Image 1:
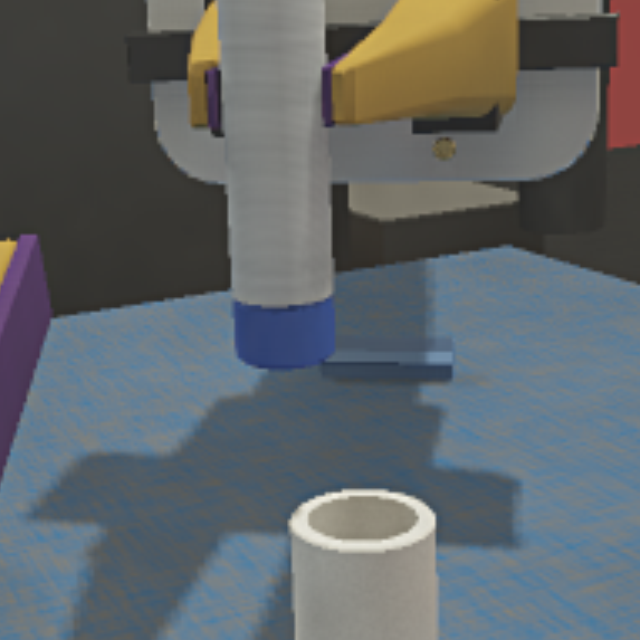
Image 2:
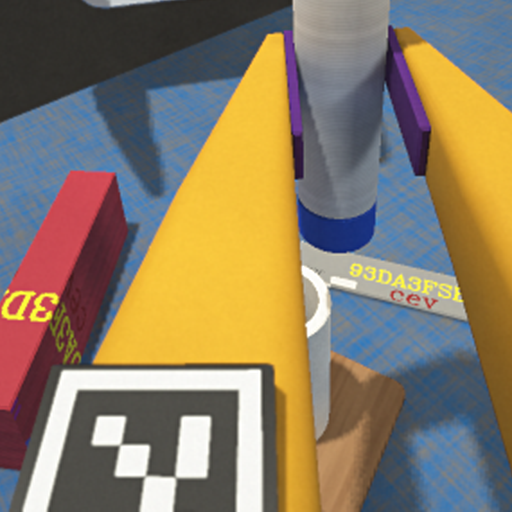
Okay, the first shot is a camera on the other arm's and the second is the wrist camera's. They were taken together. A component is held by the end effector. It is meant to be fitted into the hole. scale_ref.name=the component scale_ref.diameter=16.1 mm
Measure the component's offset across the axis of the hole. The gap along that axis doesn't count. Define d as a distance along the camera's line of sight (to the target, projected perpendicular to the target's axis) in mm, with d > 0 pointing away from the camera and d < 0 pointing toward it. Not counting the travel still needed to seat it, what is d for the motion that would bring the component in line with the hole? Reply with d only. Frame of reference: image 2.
2.2
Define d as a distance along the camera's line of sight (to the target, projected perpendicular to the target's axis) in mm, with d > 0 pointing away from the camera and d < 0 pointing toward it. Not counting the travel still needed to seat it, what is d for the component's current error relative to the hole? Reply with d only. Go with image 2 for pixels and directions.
-2.2
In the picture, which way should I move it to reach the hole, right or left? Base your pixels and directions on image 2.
left
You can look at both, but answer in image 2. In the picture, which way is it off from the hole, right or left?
right
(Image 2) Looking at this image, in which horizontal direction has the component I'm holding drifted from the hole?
To the right.
